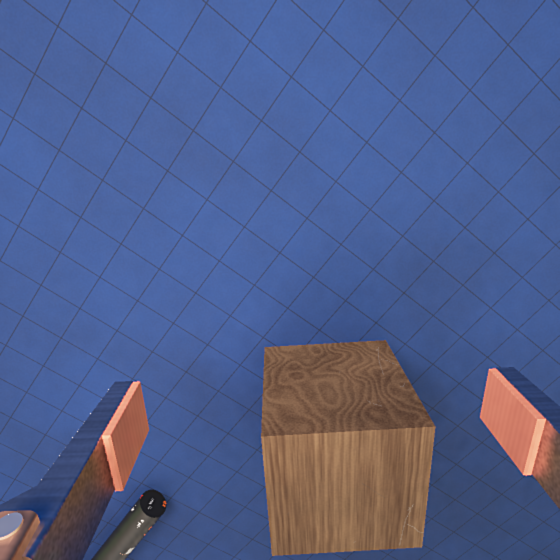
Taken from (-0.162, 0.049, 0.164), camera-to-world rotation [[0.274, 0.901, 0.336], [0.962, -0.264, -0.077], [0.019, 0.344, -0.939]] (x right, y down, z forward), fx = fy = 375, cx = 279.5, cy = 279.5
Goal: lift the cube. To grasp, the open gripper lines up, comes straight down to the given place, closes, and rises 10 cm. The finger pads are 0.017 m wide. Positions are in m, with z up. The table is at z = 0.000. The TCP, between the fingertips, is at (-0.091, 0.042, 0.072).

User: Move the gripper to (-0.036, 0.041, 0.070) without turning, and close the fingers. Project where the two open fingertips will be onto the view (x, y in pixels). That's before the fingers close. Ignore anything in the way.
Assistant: (207, 524) and (491, 513)

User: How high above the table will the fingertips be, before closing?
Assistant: 0.070 m

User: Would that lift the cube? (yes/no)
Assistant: no
